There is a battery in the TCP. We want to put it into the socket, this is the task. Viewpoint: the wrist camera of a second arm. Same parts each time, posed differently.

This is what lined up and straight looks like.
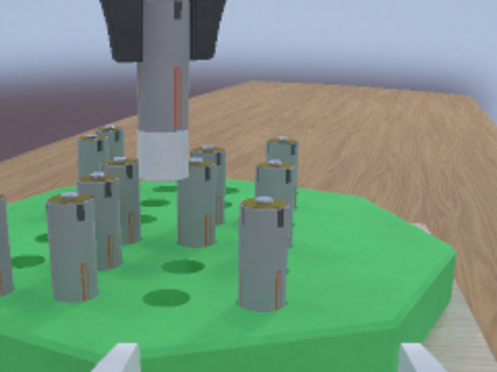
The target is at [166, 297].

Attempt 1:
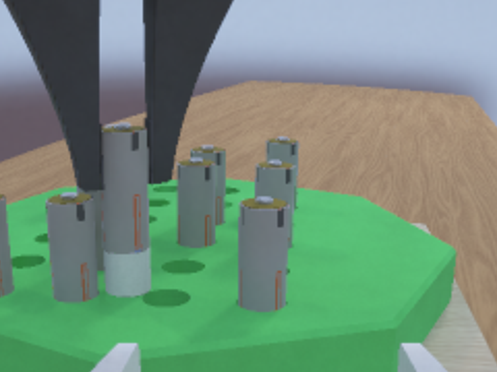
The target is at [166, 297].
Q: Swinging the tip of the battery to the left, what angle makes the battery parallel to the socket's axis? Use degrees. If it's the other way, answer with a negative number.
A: 0

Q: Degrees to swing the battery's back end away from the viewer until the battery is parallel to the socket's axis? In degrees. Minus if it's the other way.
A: 0

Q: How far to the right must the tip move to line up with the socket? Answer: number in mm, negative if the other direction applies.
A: 11.5
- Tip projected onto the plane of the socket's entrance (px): [128, 290]
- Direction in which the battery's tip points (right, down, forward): [-0.03, 0.92, 0.40]

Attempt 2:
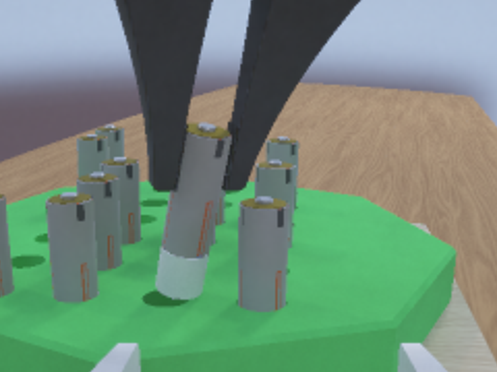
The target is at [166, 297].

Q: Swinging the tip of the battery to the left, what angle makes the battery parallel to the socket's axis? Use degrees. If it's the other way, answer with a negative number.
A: -9

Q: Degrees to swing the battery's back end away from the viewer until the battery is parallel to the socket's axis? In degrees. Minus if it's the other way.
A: 8

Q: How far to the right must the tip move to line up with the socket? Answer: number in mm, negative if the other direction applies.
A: -3.8
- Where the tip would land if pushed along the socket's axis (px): [178, 295]
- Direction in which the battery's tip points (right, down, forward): [-0.20, 0.84, 0.50]

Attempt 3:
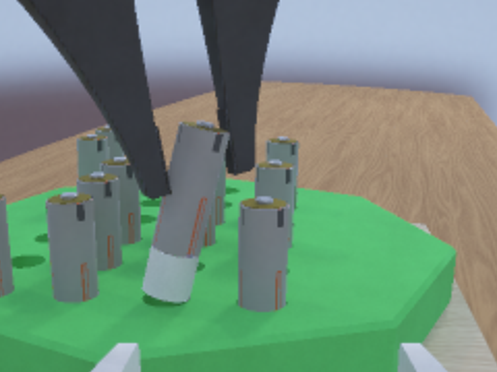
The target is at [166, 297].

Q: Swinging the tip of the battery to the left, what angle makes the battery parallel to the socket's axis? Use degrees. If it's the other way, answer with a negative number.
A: -14

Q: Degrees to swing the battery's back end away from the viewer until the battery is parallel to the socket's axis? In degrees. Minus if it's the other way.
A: -1

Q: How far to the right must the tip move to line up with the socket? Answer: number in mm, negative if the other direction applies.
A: 0.2
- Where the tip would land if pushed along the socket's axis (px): [166, 303]
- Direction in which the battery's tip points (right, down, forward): [-0.25, 0.91, 0.33]

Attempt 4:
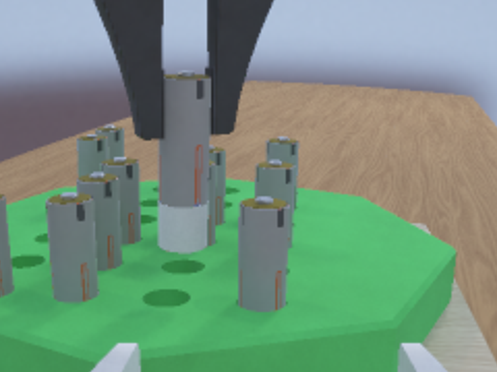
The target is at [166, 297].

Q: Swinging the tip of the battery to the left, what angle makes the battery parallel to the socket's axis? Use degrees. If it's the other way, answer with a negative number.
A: -1

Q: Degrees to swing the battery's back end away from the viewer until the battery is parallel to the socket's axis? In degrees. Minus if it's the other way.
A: 2

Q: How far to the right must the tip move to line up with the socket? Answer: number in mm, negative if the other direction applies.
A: -5.2
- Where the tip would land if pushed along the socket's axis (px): [183, 295]
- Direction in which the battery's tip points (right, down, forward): [-0.05, 0.90, 0.43]

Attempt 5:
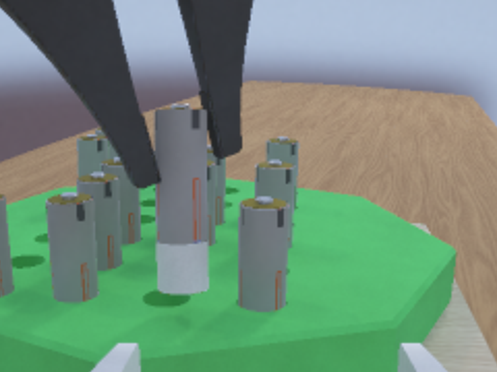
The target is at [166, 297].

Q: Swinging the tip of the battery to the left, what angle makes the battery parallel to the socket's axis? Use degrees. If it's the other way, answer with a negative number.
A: 0

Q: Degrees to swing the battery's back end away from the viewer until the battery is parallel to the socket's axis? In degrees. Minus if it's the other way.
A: -9

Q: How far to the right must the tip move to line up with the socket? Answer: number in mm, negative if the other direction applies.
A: -4.9
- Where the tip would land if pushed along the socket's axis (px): [183, 314]
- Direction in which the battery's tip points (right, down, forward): [0.00, 0.97, 0.26]

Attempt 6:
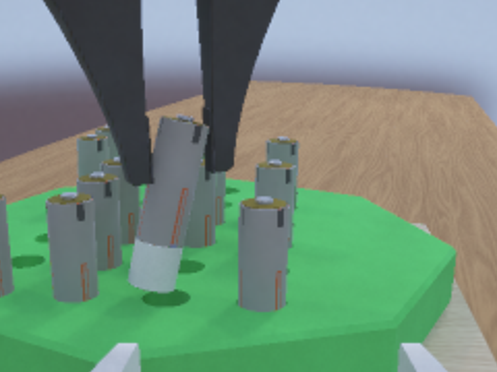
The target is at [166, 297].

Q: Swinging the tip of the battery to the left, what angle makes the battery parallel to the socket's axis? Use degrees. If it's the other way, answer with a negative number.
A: -13

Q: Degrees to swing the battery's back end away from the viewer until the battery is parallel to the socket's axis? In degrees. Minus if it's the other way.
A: -5

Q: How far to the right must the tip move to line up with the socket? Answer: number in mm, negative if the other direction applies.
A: 4.5
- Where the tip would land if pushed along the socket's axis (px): [151, 297]
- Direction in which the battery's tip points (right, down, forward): [-0.23, 0.93, 0.28]

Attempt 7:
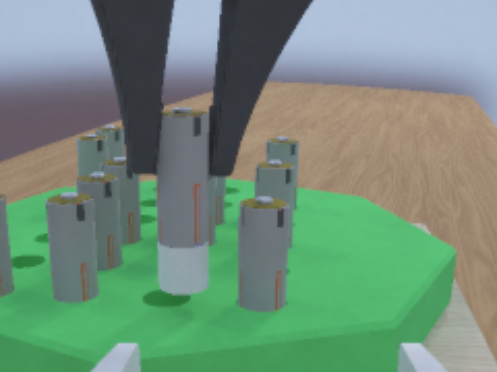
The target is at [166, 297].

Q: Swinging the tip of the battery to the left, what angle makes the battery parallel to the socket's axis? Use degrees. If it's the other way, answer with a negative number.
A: 0

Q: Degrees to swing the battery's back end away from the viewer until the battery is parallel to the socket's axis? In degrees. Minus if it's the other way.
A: 0

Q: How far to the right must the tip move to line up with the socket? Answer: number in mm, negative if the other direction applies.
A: -5.2
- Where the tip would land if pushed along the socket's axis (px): [184, 306]
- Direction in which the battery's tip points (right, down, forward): [-0.03, 0.92, 0.40]
